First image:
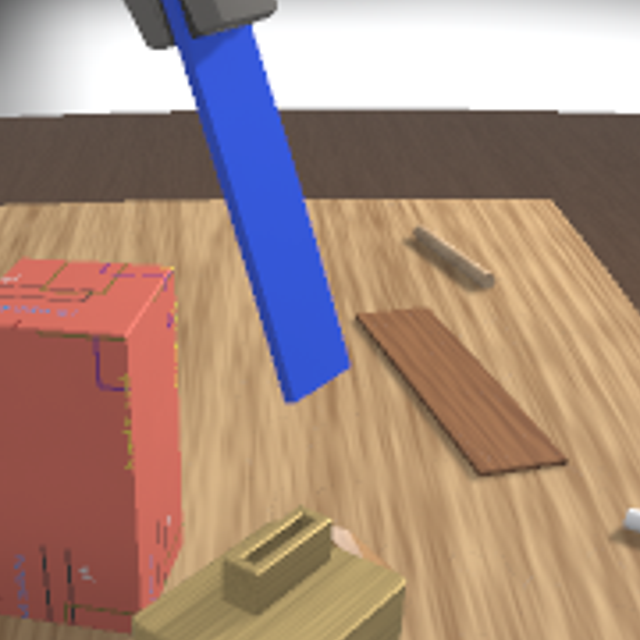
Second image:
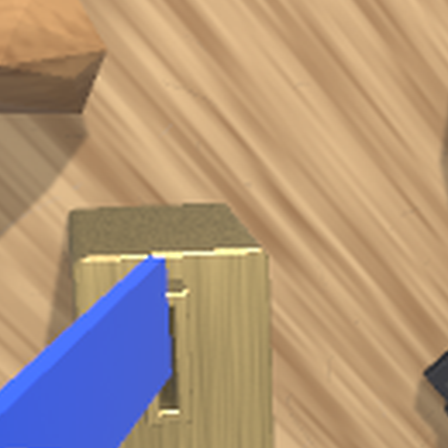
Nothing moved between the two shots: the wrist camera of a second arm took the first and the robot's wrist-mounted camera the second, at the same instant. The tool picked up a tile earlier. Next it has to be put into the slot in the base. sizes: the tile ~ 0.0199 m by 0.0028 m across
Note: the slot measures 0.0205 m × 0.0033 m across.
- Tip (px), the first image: (318, 385)
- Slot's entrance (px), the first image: (279, 537)
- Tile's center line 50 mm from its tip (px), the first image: (250, 149)
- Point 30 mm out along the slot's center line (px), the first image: (281, 408)
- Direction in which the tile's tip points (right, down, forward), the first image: [0.30, 0.93, 0.22]
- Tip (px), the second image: (160, 315)
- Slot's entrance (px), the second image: (167, 360)
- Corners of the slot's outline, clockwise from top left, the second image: (155, 308), (173, 307), (178, 410), (160, 412)
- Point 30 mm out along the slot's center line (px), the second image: (185, 415)
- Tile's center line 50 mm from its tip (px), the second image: (55, 435)
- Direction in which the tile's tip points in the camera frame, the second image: [0.01, -0.28, 0.96]
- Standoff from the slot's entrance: 27.5 mm
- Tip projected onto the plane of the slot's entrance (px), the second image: (146, 275)
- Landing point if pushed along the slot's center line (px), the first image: (315, 499)
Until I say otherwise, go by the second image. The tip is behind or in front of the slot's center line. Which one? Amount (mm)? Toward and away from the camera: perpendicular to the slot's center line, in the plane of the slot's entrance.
In front, 16.8 mm
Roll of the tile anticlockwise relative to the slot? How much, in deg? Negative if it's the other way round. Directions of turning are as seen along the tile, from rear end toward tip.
0.0
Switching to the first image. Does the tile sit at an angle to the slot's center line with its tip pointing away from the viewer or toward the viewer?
Toward
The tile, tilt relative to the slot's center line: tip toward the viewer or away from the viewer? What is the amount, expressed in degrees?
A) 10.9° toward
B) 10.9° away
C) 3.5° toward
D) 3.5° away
A
